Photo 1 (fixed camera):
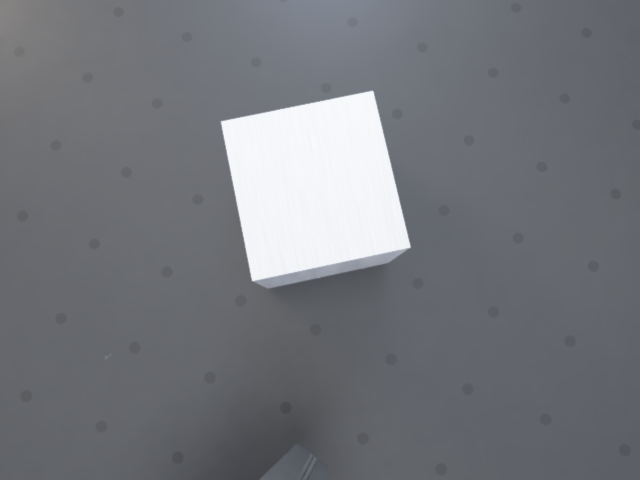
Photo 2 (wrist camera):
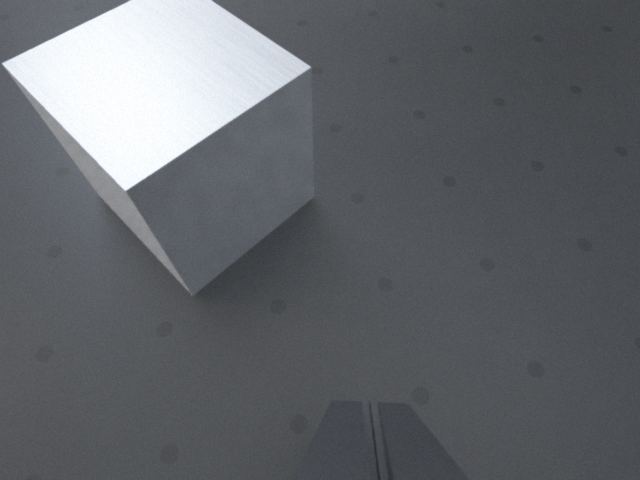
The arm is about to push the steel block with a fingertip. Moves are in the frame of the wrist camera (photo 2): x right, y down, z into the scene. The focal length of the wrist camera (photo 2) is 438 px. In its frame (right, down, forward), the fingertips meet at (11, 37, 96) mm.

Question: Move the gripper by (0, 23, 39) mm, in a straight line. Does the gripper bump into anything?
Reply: Yes

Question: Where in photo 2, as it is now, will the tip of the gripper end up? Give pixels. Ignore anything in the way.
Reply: (354, 435)
